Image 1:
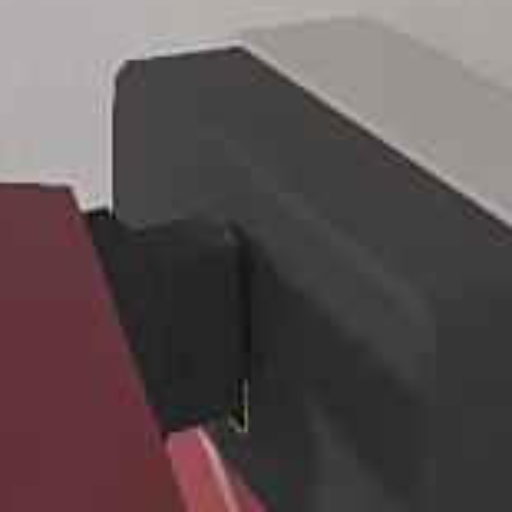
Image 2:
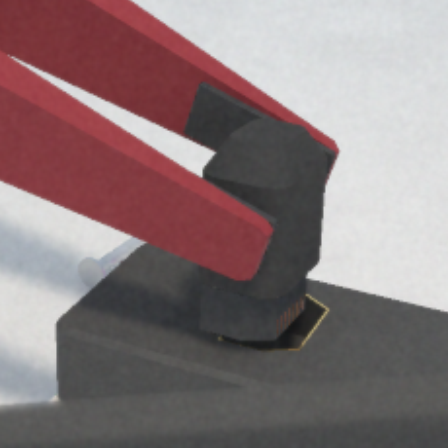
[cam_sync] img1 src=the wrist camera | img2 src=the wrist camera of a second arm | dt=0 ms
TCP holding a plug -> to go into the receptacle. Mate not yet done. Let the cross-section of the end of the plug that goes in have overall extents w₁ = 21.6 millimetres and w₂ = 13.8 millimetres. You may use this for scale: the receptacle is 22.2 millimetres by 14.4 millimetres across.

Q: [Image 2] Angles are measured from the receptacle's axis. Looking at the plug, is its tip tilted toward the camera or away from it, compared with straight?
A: toward
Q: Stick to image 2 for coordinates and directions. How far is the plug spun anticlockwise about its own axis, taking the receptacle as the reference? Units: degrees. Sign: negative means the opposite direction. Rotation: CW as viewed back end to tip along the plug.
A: -1
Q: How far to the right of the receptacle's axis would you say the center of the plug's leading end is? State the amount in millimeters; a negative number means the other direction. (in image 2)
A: -4.2
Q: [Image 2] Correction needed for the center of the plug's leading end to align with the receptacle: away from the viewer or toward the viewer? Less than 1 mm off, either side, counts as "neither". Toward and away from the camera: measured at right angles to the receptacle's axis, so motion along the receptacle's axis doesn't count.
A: away
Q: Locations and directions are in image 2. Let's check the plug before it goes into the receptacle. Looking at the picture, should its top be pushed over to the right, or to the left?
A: Left
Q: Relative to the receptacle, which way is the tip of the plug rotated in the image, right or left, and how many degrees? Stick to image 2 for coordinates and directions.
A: Left, 2 degrees
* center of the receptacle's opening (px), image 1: (220, 320)
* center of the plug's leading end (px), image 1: (215, 301)
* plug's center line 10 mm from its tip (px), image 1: (134, 324)
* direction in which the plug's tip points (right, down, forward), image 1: [0.94, -0.24, 0.23]
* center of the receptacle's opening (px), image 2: (278, 319)
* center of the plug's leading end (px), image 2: (256, 316)
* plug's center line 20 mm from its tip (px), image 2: (262, 218)
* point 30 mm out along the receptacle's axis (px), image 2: (283, 178)
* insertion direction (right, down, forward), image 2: [-0.01, 0.96, 0.30]
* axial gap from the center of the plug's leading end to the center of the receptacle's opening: 2.3 mm
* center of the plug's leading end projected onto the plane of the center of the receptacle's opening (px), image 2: (256, 327)
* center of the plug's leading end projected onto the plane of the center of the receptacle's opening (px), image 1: (233, 297)
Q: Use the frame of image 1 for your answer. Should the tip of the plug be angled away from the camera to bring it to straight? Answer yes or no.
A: yes
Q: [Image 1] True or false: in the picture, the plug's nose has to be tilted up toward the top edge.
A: False
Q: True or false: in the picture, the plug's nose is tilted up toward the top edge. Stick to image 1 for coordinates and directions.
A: True
